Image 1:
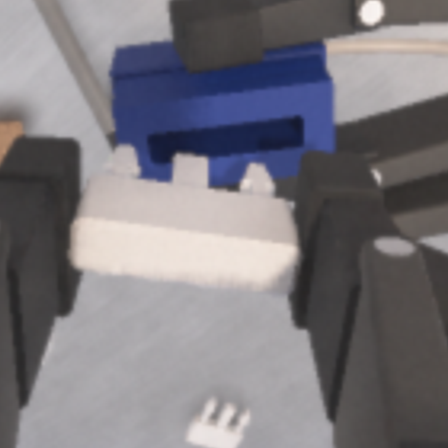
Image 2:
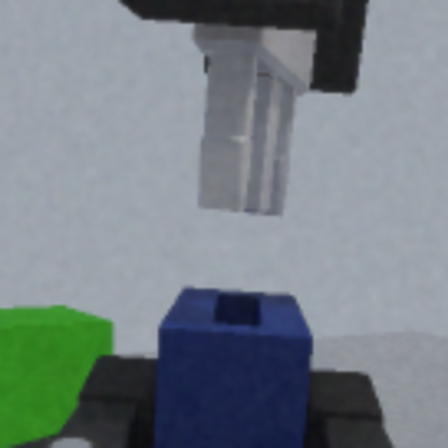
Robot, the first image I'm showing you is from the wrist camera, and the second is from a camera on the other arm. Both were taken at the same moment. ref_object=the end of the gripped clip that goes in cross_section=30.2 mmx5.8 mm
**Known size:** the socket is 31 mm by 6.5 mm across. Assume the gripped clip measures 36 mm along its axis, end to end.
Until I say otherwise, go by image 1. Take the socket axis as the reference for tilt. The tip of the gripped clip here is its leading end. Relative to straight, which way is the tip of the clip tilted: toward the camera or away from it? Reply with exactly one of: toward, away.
away
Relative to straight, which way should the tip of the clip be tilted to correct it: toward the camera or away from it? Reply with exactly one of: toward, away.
toward
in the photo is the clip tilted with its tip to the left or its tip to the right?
right
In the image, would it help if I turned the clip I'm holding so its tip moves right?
No
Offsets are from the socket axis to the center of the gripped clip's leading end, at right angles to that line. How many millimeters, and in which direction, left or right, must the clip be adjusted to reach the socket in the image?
7.4 mm, right
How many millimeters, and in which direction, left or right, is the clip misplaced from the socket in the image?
7.4 mm, left
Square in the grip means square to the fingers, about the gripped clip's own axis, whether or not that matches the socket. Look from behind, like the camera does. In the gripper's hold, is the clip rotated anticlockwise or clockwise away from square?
It's rotated clockwise by 5 degrees.
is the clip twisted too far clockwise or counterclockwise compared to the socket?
clockwise
